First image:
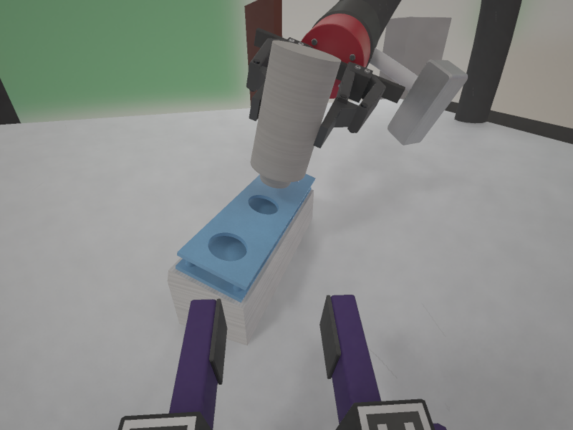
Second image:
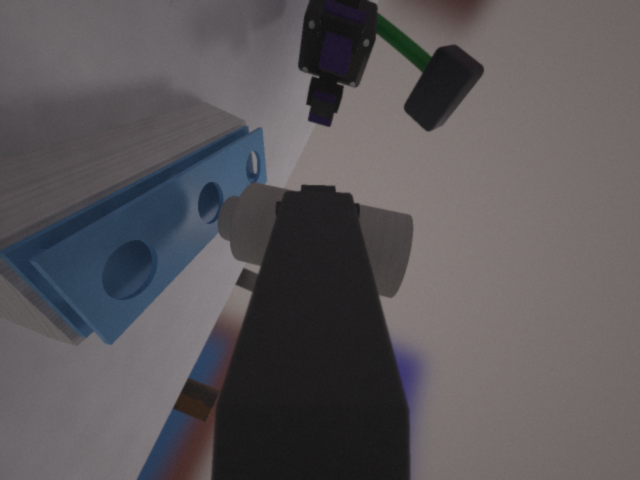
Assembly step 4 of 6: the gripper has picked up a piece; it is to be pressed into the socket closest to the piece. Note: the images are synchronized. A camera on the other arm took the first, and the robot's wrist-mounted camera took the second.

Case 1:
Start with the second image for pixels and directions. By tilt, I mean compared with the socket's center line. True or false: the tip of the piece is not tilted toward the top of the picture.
False

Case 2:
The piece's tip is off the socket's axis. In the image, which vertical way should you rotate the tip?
Down

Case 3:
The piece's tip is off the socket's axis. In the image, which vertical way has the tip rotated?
Up

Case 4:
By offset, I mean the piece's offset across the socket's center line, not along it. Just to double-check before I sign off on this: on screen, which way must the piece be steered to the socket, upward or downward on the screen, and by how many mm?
Upward, 5.8 mm

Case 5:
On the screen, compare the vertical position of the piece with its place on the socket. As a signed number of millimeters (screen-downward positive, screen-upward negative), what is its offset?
+5.8 mm

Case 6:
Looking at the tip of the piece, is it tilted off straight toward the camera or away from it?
Toward

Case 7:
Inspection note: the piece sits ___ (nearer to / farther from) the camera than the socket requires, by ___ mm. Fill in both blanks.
Nearer to, 8.3 mm
